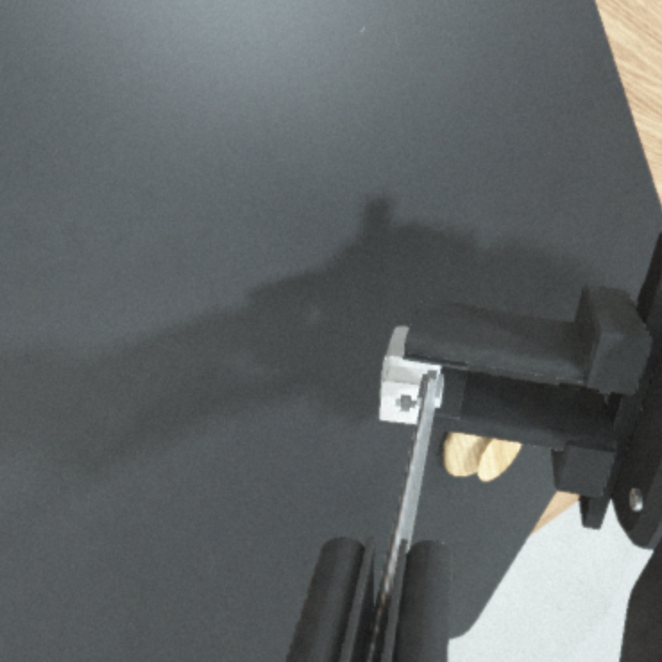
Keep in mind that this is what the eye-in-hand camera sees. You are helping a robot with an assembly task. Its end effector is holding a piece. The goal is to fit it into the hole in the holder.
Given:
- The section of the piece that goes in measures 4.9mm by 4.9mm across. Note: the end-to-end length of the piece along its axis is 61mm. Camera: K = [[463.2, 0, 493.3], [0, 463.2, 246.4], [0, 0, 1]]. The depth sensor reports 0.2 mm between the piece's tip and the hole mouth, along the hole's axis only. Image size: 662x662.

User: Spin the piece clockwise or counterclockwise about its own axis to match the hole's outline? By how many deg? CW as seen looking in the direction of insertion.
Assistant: 8 deg clockwise

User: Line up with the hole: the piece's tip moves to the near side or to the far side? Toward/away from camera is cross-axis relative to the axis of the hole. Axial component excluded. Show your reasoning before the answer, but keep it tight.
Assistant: Tip at [433, 377], hole at [405, 403]
Gap along the axis ≈ 0.2 mm
Pushed straight in, it lands at [433, 377]
Its miss has a component of 30.4 px to the near side
Scale that way ≈ 3.5 px/mm
Offset = 30.4 / 3.5 = 8.7 mm
Answer: far side

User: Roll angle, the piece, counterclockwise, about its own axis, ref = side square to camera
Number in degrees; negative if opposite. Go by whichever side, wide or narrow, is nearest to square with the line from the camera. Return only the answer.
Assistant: 11

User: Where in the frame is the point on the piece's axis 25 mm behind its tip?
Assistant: [415, 464]

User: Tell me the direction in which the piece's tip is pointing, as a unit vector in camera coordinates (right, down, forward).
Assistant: [0.01, -0.37, 0.93]

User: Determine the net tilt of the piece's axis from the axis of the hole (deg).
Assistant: 2

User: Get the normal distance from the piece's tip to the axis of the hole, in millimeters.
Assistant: 10.2
